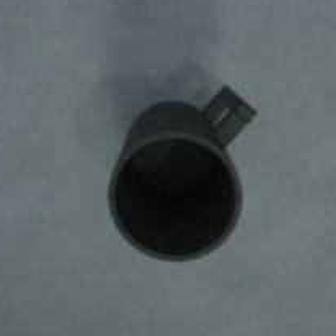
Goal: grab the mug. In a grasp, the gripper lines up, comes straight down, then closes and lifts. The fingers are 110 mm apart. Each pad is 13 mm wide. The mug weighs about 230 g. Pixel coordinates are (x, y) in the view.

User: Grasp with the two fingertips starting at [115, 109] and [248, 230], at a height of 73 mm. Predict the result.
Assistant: It's held firmly, and lifts cleanly.
